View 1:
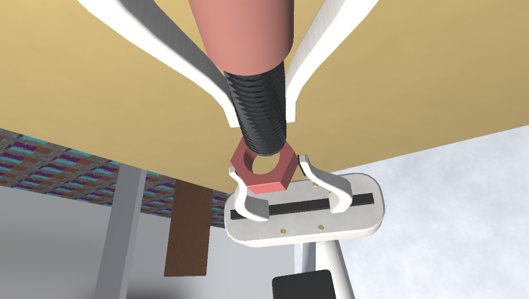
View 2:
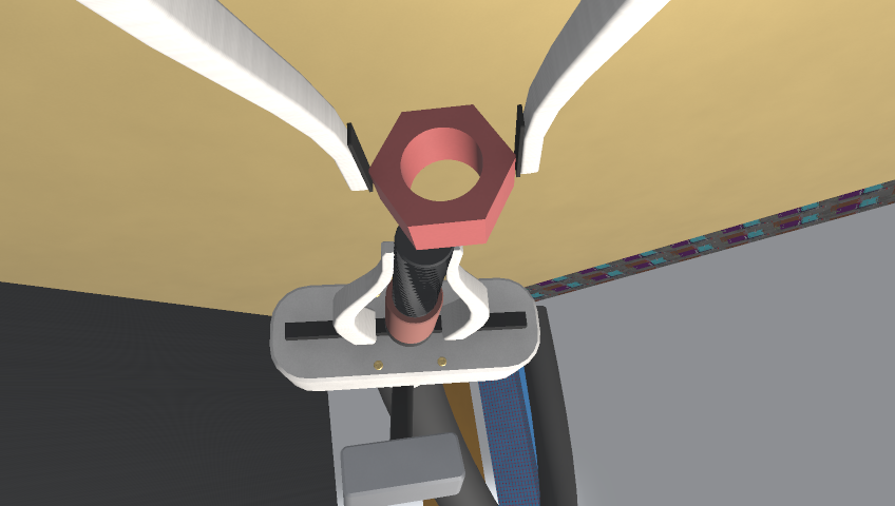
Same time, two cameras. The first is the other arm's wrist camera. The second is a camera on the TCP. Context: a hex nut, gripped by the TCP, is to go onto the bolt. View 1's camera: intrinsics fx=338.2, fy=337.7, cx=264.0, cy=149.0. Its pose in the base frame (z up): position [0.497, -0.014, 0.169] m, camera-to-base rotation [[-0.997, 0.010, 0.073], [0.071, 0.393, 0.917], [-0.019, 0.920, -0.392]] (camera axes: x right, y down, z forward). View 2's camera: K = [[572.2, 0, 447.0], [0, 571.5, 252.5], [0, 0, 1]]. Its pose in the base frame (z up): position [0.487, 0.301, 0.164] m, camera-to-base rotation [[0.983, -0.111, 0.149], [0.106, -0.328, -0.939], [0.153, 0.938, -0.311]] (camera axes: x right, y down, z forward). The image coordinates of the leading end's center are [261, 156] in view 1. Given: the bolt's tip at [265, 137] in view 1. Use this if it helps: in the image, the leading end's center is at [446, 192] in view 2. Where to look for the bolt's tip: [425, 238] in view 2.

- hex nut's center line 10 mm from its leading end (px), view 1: [265, 162]
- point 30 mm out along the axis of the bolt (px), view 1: [269, 160]
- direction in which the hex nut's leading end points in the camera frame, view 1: [-0.25, -0.36, -0.90]
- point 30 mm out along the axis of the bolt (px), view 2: [432, 198]
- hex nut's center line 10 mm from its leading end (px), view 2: [443, 176]
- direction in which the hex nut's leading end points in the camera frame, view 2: [0.07, 0.33, 0.94]
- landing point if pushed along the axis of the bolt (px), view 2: [437, 232]
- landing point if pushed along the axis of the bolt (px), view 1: [256, 134]

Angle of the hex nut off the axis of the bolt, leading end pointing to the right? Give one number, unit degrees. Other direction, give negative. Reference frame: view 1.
-10

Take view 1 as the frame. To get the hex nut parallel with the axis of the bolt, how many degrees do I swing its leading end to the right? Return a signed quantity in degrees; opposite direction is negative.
+10

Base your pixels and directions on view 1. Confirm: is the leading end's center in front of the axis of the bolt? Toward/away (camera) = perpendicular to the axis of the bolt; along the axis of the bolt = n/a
no

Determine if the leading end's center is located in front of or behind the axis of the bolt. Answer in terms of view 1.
behind

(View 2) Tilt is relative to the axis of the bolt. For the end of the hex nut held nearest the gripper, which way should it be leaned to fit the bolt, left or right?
right

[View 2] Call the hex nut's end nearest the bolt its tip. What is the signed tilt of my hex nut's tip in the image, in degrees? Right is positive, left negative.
10°
